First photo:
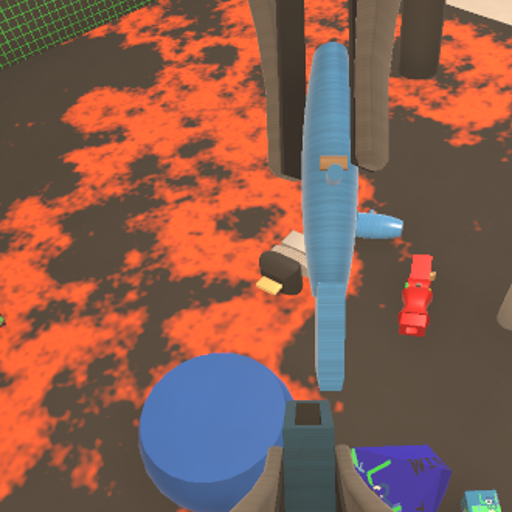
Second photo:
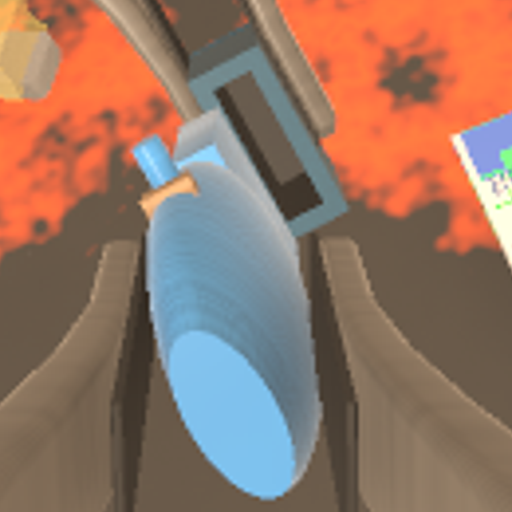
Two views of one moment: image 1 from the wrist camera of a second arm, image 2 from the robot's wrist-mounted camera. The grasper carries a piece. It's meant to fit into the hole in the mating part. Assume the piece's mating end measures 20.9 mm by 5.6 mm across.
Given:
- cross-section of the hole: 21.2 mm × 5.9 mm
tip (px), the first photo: [328, 382]
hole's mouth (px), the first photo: [307, 412]
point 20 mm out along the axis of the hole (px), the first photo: [305, 328]
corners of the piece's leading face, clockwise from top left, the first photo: [316, 376], [335, 376], [341, 390], [319, 390]
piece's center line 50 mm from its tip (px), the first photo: [329, 161]
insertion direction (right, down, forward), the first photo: [0.03, 0.99, 0.14]
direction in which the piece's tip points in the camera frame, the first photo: [0.01, 0.99, 0.14]
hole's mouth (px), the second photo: [268, 146]
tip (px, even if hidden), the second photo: [238, 178]
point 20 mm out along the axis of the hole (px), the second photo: [274, 184]
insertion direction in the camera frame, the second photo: [0.04, -0.13, 0.99]
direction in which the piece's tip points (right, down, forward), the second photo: [0.07, -0.14, 0.99]
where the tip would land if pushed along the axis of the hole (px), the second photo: [237, 165]
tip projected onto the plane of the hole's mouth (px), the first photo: [328, 412]

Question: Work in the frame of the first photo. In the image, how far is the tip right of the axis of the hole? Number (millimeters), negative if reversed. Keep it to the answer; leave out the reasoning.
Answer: 4.9

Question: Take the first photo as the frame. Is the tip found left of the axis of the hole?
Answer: no

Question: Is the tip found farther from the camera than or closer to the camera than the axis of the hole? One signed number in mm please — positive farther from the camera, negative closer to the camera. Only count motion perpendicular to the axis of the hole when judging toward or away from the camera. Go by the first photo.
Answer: 0.4

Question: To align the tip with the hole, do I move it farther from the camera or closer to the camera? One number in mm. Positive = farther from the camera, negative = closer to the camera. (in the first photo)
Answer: -0.4

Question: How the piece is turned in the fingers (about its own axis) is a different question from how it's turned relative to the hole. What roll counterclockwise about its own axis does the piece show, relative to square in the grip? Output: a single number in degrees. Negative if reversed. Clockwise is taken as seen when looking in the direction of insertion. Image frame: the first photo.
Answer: 28

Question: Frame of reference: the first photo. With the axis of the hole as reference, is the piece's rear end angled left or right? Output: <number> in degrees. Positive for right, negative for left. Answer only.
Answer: 1

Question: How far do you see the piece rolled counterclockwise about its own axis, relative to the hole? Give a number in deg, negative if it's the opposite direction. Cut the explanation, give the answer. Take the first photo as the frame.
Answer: 1
